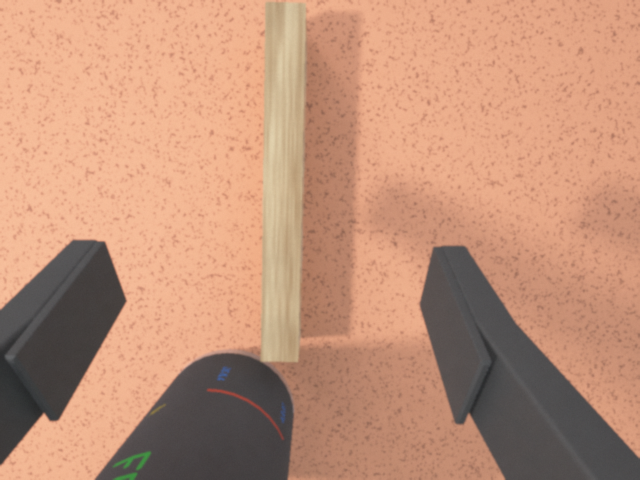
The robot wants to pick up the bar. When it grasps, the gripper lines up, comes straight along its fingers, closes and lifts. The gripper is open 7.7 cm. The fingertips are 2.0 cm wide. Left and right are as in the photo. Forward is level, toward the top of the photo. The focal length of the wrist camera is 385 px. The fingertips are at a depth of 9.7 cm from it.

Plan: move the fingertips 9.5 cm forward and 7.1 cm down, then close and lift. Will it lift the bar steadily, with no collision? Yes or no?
Yes

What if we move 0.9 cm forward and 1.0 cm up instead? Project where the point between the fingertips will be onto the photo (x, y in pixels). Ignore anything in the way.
(267, 243)

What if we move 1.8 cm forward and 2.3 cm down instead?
(279, 202)

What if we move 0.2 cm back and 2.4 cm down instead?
(280, 267)

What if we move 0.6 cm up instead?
(269, 279)

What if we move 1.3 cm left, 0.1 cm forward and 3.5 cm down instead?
(245, 252)

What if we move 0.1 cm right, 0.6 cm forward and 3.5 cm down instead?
(286, 239)

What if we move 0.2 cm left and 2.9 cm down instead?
(276, 258)
